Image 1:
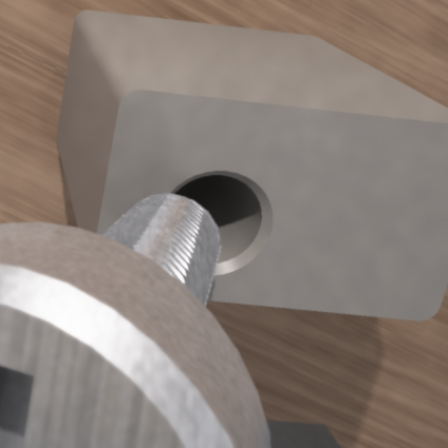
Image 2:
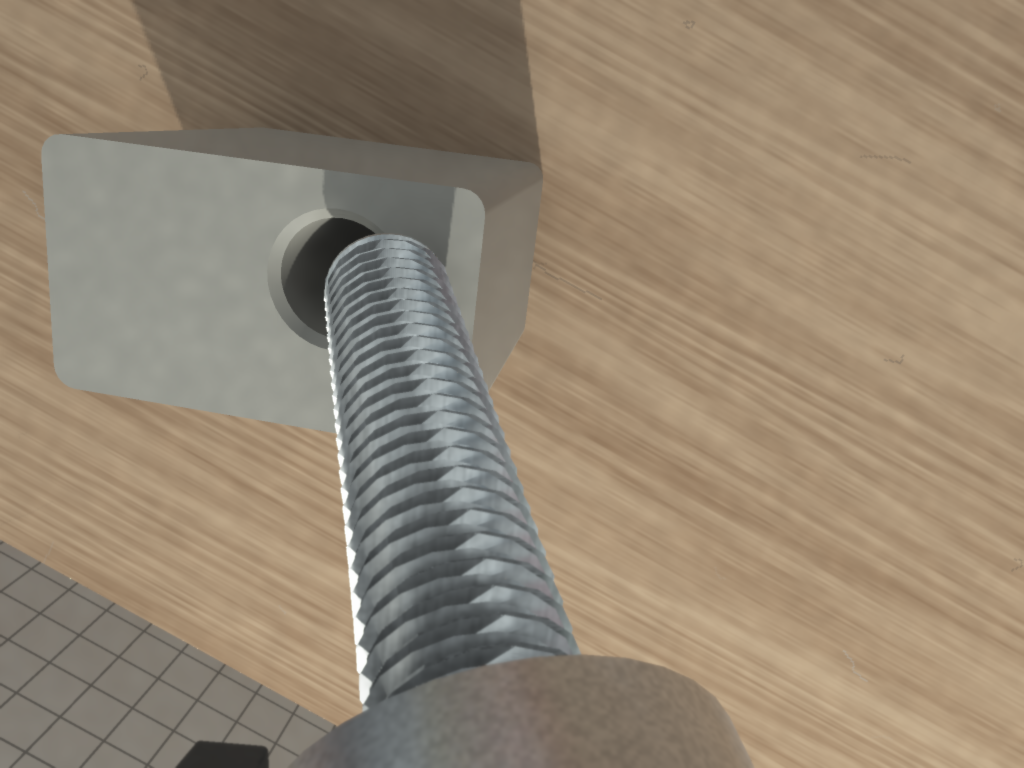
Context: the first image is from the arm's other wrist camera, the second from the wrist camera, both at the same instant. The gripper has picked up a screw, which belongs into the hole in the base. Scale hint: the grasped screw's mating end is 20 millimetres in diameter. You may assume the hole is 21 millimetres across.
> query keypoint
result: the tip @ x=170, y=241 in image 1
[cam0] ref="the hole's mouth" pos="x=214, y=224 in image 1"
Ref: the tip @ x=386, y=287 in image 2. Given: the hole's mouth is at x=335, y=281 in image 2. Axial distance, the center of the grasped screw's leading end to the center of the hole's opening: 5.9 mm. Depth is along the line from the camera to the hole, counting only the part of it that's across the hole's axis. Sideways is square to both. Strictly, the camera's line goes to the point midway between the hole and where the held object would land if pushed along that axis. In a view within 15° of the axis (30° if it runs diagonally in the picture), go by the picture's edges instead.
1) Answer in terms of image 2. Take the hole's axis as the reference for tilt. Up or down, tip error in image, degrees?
Up 25°

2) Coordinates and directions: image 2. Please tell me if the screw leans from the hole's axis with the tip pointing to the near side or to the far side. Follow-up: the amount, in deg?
11° to the far side

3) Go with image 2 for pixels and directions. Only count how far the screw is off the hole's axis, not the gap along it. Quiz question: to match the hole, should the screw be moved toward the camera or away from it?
Away from it

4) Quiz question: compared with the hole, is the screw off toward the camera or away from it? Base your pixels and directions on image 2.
Toward it
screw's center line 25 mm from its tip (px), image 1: x=151, y=270
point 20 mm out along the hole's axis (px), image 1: x=247, y=277
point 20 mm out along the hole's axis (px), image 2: x=288, y=307
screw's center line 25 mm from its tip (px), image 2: x=404, y=371
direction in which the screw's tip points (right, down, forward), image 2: [-0.22, -0.55, 0.80]
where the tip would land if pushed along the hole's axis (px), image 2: x=396, y=280
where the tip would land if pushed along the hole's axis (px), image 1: x=163, y=226

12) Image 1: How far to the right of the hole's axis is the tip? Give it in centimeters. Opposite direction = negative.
-0.95

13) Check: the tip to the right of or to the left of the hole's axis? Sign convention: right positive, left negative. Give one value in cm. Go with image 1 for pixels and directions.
-0.95
